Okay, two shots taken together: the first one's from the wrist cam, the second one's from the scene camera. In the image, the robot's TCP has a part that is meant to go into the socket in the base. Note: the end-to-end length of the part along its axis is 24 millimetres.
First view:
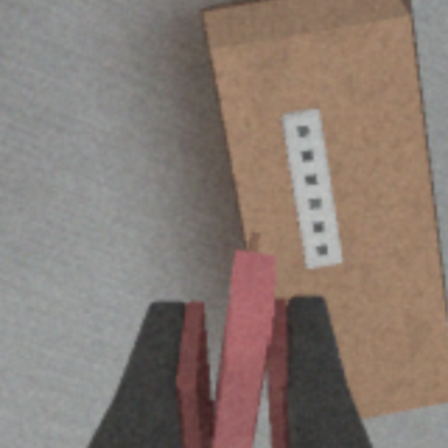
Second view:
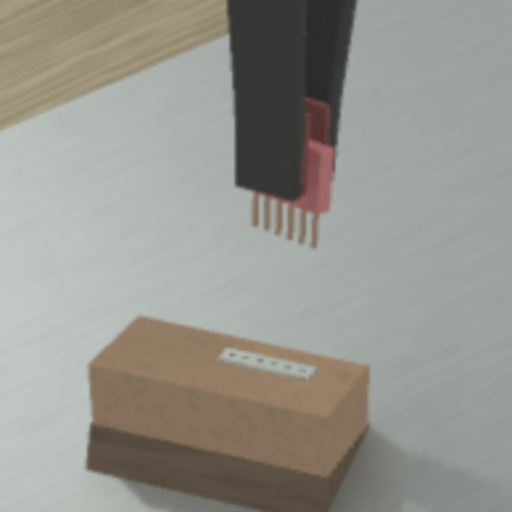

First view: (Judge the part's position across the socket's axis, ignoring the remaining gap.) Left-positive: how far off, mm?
12 mm
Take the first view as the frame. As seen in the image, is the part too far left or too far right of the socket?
Too far left
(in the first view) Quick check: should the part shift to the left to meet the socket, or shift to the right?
It should shift to the right.
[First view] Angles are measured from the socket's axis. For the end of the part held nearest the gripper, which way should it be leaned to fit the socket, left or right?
right
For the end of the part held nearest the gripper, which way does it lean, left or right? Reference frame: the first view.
left
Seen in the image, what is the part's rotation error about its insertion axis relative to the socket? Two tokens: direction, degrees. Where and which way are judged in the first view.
clockwise 17
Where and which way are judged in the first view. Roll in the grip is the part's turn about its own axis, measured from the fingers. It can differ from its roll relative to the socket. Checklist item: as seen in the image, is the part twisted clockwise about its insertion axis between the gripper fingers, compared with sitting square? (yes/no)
Yes
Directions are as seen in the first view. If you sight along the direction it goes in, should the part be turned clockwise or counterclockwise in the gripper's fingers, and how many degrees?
Counterclockwise, 11 degrees
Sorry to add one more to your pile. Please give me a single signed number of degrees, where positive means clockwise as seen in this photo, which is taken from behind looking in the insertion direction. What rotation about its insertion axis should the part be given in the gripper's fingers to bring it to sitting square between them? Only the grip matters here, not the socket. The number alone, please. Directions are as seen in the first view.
-11
